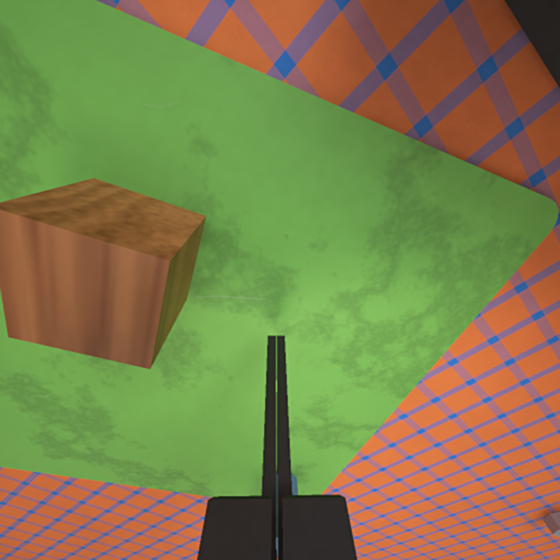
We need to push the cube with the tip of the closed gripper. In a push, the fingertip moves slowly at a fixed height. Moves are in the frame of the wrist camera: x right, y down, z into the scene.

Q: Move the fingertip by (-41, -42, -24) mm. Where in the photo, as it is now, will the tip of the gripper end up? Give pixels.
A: (147, 230)

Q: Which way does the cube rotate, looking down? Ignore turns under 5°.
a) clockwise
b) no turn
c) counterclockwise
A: c
